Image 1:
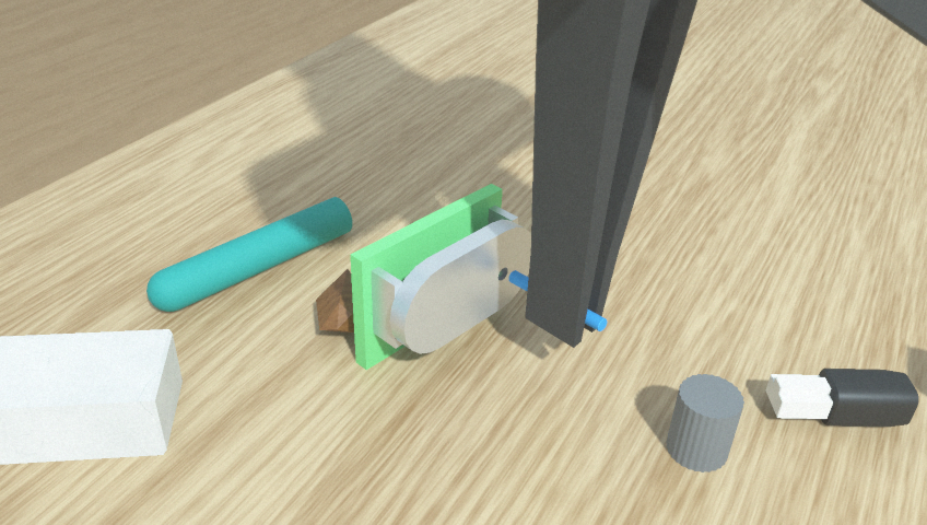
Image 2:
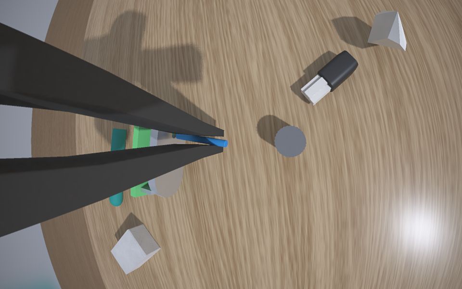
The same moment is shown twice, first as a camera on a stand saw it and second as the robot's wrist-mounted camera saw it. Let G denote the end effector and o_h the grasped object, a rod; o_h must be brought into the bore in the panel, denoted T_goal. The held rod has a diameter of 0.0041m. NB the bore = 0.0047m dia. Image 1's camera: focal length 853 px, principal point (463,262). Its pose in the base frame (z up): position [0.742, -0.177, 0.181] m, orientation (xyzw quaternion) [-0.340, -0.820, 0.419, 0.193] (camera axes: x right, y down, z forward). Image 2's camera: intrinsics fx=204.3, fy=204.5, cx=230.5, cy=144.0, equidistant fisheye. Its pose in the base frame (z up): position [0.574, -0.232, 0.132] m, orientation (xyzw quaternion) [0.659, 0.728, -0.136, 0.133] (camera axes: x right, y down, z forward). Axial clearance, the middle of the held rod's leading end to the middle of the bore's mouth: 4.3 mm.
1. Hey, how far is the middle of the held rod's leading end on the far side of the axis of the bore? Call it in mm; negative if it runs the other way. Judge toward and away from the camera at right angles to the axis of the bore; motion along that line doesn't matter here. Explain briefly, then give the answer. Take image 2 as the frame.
Image 2: leading end at (177,135), bore at (174,134)
Image 1: leading end at (512,276), bore at (503,274)
Let g be the gap along the axis, d the offset away from image 2's camera, and s the offset downward in image 2
s ≈ 0.3 mm
In image 2 it looks 2.4 mm out along the axis: 0.79 g + 0.62 d = 2.4
In image 1 it looks -0.9 mm across the axis (down is positive): 0.73 d + 0.69 s = -0.9
Solving: g = 4.2 mm, d = -1.5 mm
=> -1.5

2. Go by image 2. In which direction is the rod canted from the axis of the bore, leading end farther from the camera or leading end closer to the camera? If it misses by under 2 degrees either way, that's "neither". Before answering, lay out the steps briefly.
If it were straight, the rod would be seen about 53° from end-on
It's seen about 49° from end-on
Its rear end leans 53 - 49 = 4° closer to the camera, so its leading end points farther from the camera
=> farther

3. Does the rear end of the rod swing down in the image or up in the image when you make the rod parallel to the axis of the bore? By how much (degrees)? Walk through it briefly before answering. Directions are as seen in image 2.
Leading end at (177,135)
30 mm back along its center line: (217,142)
If it were straight, that would be at (219,139)
The difference has a component of 2.8 px down in the image
At about 1.74 px/mm, that's 2.8 / 1.74 = 1.6 mm
Its rear end leans asin(1.6 / 30) = 3° that way, so its leading end points up in the image
=> up, 3 degrees
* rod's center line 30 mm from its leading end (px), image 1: (586,316)
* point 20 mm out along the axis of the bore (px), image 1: (552,302)
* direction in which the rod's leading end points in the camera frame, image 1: [-0.68, -0.38, 0.63]
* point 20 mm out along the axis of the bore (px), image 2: (199,137)
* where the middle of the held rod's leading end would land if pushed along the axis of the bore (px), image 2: (172,135)
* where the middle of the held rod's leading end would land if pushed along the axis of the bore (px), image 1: (502,270)

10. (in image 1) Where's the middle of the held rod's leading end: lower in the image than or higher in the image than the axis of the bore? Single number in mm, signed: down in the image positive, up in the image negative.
-0.9

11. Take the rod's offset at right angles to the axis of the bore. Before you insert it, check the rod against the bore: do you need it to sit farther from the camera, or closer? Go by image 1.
Farther

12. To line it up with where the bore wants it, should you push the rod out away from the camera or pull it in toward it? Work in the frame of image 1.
Push out

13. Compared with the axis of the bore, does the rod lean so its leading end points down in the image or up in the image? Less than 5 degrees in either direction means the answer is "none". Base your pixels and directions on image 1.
none

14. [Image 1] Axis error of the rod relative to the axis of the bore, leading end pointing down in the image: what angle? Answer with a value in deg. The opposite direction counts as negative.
1
